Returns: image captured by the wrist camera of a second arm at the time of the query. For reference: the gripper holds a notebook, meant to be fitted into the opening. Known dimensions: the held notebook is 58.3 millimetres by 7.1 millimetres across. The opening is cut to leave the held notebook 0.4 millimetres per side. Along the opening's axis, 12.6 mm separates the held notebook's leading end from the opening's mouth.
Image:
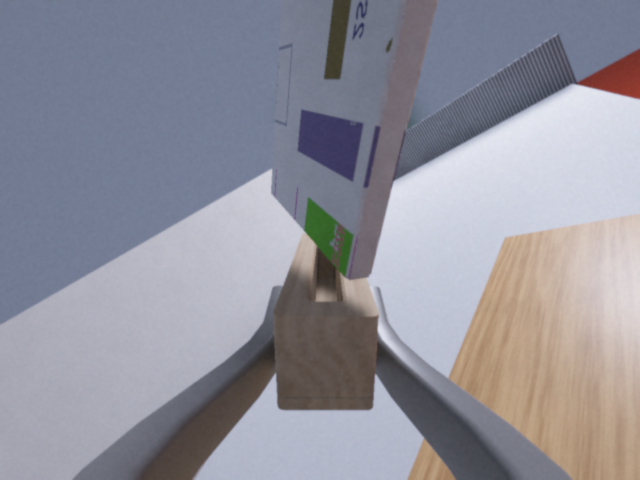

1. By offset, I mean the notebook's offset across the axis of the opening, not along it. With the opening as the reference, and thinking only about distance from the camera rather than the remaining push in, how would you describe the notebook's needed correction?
Further from the camera

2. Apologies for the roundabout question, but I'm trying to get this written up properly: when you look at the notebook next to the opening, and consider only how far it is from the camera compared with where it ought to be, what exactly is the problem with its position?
It's too close to the camera

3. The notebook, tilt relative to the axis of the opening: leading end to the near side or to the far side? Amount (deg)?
11° to the far side

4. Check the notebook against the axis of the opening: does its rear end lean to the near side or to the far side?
Near side

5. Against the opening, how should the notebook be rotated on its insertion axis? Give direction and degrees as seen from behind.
Clockwise 27°

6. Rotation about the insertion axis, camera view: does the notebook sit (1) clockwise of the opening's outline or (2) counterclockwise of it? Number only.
2

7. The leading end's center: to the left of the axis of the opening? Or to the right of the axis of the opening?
Left

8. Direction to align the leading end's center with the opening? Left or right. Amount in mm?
5.7 mm right

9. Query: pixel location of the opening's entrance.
(326, 259)

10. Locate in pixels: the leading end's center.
(308, 224)

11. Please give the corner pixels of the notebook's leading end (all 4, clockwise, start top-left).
(271, 194), (286, 194), (369, 276), (346, 279)

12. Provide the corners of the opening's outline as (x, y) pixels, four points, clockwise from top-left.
(317, 237), (336, 237), (343, 300), (308, 300)

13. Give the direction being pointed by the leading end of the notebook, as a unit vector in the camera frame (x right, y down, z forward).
[-0.14, 0.89, 0.43]

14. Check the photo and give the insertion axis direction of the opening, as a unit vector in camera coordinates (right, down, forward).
[-0.01, 0.97, 0.26]

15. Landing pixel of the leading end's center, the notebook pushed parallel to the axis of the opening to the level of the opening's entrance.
(308, 265)

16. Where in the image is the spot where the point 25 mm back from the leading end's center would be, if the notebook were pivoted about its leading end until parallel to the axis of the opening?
(307, 135)
